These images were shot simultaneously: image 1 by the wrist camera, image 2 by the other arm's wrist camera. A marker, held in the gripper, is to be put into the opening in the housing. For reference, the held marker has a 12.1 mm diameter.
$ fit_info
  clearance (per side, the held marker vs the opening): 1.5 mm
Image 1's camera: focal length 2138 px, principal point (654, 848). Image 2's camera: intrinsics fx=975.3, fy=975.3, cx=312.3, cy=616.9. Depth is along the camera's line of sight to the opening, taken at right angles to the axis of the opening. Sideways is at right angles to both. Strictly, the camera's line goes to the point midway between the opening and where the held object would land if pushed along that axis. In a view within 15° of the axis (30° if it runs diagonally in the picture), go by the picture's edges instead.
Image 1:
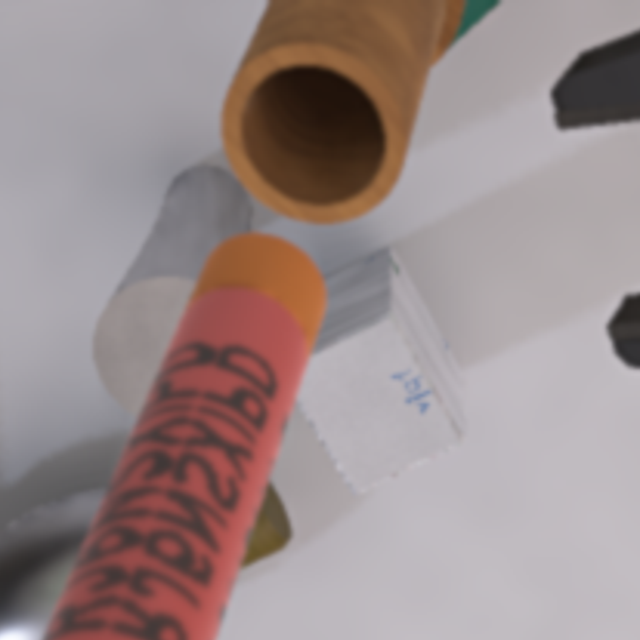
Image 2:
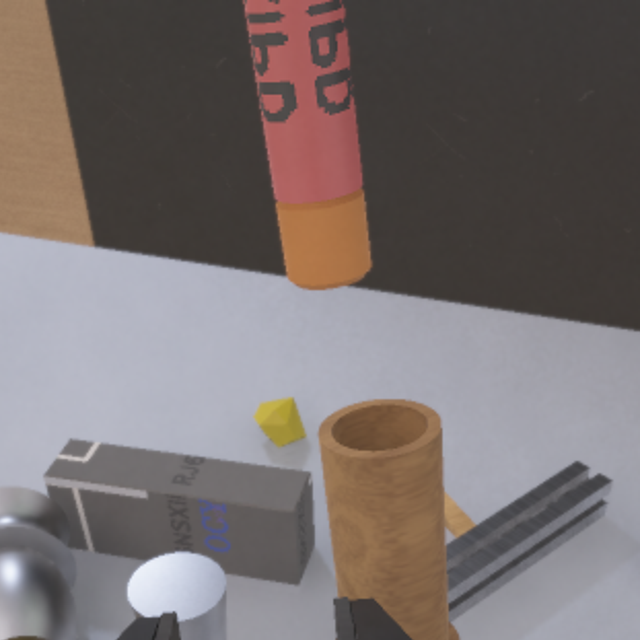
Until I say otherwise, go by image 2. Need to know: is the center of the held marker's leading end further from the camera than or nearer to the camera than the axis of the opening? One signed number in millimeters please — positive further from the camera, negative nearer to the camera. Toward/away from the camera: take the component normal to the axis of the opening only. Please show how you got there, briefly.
Image 2: leading end at (330, 277), opening at (379, 427)
Image 1: leading end at (266, 285), opening at (313, 136)
Let g be the gap along the axis, d the offset away from image 2's camera, and s the offset to the right in image 2
s ≈ -5.3 mm
In image 2 it looks 21.7 mm out along the axis: 0.89 g + 0.46 d + 0.01 s = 21.7
In image 1 it looks 0.6 mm across the axis (right is positive): -0.83 d - 0.56 s = 0.6
Solving: g = 23.0 mm, d = 2.9 mm
So: 2.9

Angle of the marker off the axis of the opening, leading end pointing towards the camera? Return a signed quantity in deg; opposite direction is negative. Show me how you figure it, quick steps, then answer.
If it were straight, the marker would be seen about 71° from end-on
It's seen about 73° from end-on
Its rear end leans 73 - 71 = 2° further from the camera, so its leading end points nearer to the camera
So: 2
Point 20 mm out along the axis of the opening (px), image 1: (284, 217)
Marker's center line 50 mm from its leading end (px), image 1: (153, 582)
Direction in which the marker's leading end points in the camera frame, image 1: [0.05, -0.67, 0.74]
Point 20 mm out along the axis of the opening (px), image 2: (369, 301)
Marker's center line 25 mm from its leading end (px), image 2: (304, 83)
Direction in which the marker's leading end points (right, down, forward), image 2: [0.14, 0.79, 0.59]
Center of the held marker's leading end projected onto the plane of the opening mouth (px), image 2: (344, 421)
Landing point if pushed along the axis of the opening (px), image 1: (300, 189)
